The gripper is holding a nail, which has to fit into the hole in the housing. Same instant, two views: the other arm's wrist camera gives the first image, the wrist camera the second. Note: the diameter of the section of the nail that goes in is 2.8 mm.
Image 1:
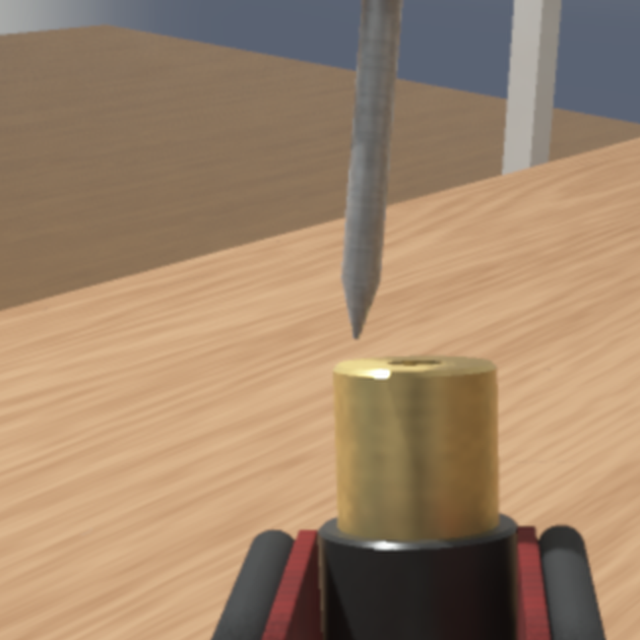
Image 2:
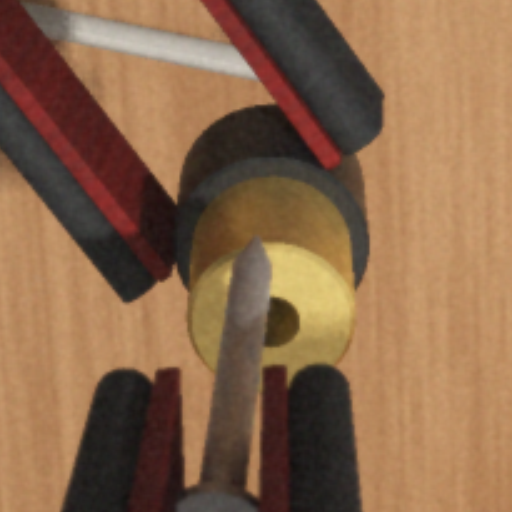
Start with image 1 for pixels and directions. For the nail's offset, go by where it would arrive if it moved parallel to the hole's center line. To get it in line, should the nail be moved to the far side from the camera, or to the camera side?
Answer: To the far side from the camera, 6.8 mm.
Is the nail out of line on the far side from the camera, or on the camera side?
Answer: On the camera side, 6.8 mm.
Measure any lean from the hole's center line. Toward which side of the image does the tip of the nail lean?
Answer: Left
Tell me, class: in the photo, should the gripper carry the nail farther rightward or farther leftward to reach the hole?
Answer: It should carry it farther rightward.
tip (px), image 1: [356, 339]
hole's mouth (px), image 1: [415, 363]
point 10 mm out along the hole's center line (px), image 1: [412, 228]
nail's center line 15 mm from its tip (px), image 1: [372, 123]
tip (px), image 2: [256, 237]
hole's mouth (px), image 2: [271, 322]
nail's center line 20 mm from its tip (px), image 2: [234, 400]
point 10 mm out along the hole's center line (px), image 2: [271, 389]
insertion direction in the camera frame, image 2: [-0.03, -0.47, 0.88]
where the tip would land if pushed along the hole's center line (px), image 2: [256, 223]
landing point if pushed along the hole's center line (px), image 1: [357, 373]
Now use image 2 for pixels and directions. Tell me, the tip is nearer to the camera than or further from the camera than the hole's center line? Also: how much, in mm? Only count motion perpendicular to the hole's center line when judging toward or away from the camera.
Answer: 7.9 mm nearer
